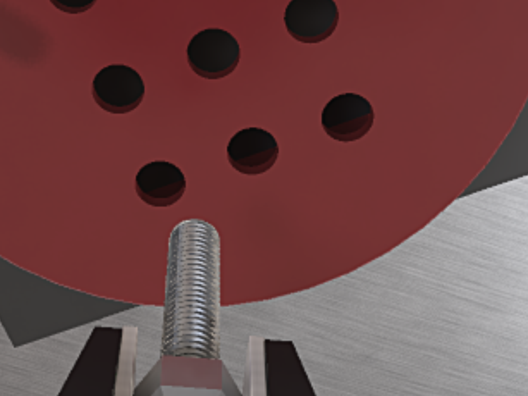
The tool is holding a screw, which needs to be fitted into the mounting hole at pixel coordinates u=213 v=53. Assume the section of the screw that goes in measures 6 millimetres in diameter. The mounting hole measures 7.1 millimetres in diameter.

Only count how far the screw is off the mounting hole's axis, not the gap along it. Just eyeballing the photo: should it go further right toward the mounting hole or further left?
It should go further right.
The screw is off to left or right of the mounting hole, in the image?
Left
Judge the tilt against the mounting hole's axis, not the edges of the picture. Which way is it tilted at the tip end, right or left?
right
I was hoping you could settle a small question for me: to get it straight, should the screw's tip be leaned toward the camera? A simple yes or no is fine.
No
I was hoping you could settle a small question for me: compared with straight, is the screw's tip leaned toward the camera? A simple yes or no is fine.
Yes
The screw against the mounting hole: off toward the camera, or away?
away
